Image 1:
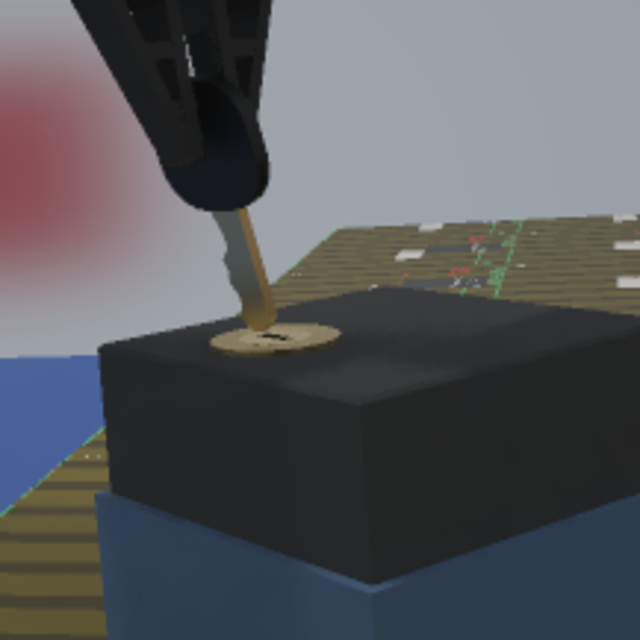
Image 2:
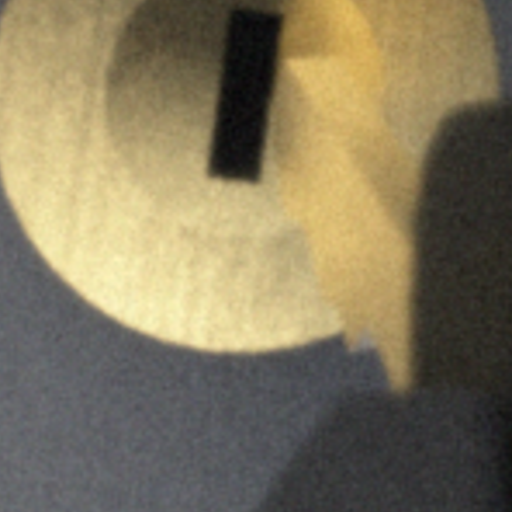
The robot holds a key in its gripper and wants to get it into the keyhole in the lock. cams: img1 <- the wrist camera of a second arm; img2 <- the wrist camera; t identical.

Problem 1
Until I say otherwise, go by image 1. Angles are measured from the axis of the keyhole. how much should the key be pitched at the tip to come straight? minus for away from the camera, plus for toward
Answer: +9°

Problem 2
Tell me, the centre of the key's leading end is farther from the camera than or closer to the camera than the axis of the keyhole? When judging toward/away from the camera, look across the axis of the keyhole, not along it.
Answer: Closer

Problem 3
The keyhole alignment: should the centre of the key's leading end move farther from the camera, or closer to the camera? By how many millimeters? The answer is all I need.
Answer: 1.4 mm farther

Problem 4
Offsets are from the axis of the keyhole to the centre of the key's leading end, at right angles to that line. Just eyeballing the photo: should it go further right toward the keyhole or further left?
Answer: It should go further right.

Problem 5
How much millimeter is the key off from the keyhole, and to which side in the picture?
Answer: 2.4 mm to the left

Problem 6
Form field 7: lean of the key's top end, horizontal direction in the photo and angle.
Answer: Left, 11°

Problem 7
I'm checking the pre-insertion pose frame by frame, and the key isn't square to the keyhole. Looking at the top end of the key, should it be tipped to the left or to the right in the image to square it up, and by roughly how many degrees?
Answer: To the right, about 11°

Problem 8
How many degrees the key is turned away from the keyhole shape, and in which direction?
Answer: 8° counterclockwise

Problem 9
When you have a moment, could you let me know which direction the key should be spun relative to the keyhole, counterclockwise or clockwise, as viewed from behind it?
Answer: Clockwise
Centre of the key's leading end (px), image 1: (262, 329)
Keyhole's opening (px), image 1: (275, 337)
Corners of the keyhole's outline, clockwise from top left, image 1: (256, 335), (267, 333), (294, 338), (283, 340)
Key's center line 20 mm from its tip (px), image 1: (235, 237)
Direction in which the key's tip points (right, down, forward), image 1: [0.28, 0.93, 0.25]
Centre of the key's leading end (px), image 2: (296, 121)
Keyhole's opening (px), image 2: (245, 95)
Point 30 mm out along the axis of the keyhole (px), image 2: (208, 364)
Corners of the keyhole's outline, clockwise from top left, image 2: (229, 6), (285, 13), (260, 185), (205, 177)
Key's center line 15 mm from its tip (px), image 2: (375, 247)
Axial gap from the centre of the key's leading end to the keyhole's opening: 2.0 mm
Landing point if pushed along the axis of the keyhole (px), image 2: (297, 108)
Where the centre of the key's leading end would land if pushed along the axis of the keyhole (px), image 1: (263, 339)
